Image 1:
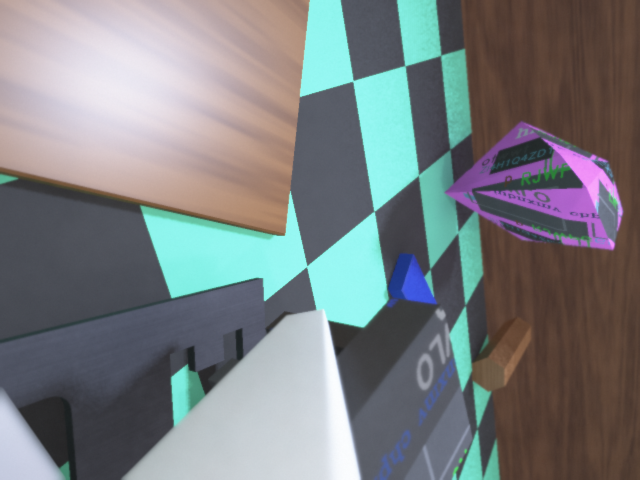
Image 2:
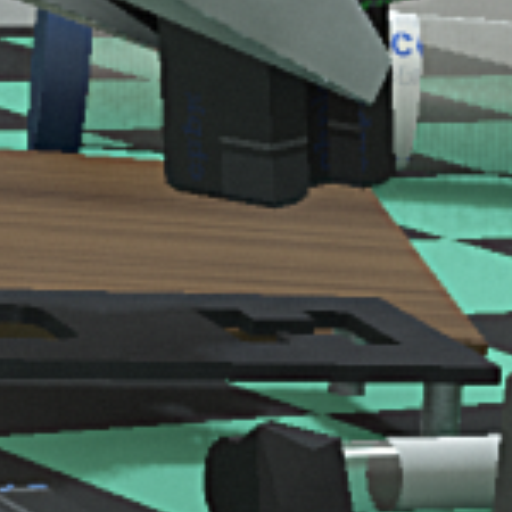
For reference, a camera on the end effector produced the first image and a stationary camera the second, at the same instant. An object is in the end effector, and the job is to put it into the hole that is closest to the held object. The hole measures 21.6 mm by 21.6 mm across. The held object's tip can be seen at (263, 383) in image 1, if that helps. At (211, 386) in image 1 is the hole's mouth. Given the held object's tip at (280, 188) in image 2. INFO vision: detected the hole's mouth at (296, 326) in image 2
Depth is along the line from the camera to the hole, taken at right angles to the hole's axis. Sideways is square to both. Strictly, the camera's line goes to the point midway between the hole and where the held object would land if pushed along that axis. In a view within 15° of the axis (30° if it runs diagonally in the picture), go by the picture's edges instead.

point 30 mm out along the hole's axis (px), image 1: (323, 418)
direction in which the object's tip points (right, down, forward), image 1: [-0.75, -0.04, 0.66]
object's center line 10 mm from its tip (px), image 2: (277, 112)
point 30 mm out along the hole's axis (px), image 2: (317, 96)
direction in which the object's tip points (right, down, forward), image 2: [0.03, 0.99, 0.12]
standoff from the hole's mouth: 17 mm
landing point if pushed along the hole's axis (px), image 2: (268, 318)
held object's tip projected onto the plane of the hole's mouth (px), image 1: (203, 368)
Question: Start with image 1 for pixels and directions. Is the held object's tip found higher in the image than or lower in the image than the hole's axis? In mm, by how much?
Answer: higher, 3 mm
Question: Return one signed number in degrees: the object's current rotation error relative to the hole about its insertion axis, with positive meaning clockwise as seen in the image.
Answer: -23.1
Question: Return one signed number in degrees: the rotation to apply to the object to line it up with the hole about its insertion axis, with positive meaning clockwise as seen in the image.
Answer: 23.1
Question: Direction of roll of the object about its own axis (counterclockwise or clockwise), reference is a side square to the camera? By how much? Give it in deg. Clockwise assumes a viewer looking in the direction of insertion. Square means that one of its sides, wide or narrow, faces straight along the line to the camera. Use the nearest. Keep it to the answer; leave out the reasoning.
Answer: clockwise, 35.1 degrees
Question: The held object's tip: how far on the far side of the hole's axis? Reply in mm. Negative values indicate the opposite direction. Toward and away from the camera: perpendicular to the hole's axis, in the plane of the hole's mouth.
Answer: -4
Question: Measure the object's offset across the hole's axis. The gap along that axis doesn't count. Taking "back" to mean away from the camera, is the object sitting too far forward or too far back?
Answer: too far forward
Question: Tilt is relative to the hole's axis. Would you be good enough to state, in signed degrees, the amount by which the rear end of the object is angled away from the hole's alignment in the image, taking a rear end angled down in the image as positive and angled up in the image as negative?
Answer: +4.0°
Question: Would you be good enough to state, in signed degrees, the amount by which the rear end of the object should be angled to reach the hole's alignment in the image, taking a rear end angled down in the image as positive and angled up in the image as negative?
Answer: -4.0°
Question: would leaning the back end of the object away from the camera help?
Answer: yes
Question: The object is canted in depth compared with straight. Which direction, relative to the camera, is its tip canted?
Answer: Away from the camera
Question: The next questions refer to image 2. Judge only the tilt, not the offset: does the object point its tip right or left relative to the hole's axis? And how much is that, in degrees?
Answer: right, 7.5 degrees
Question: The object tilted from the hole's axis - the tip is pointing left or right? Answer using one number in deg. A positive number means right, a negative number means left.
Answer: 7.5
